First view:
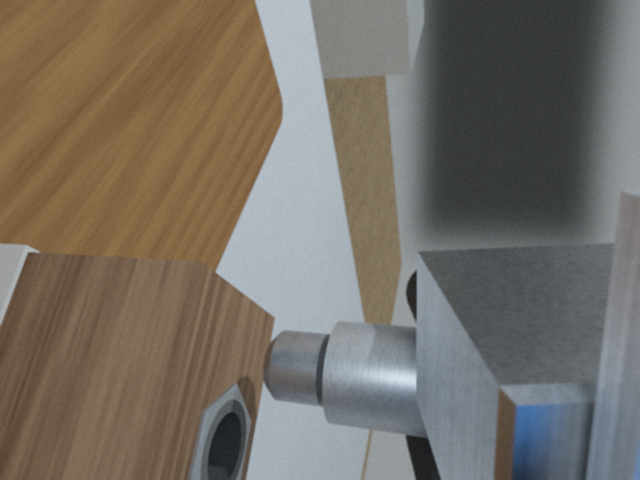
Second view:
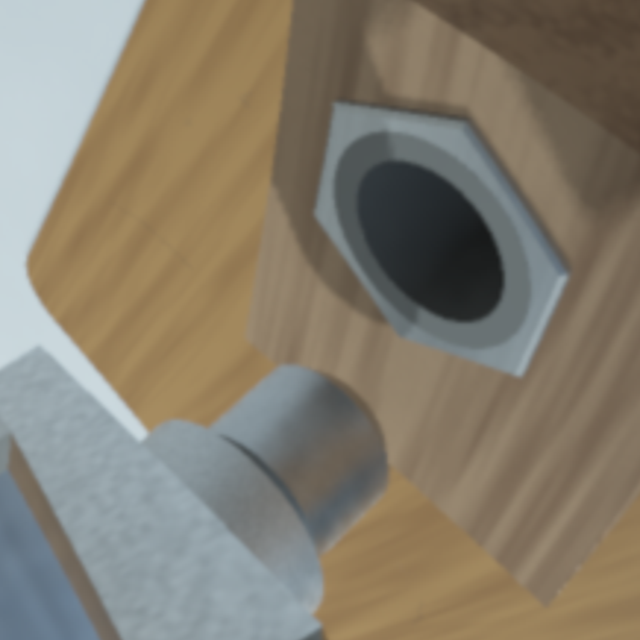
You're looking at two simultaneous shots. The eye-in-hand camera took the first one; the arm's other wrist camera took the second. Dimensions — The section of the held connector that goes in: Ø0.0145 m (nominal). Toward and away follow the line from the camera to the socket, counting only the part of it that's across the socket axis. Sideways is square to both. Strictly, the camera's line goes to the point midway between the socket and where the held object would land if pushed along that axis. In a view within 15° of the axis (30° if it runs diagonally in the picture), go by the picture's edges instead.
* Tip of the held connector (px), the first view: (272, 363)
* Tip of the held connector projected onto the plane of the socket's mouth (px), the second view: (389, 373)
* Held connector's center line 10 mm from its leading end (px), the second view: (266, 490)
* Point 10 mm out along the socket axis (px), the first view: (271, 458)
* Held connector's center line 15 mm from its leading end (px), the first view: (341, 371)
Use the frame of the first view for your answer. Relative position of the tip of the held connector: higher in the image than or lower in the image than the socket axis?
Higher
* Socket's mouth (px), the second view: (429, 242)
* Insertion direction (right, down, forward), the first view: [-0.96, -0.04, 0.29]
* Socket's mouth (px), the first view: (225, 450)
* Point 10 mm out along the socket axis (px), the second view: (353, 315)
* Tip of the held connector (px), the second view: (341, 419)
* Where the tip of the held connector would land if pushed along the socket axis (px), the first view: (242, 360)
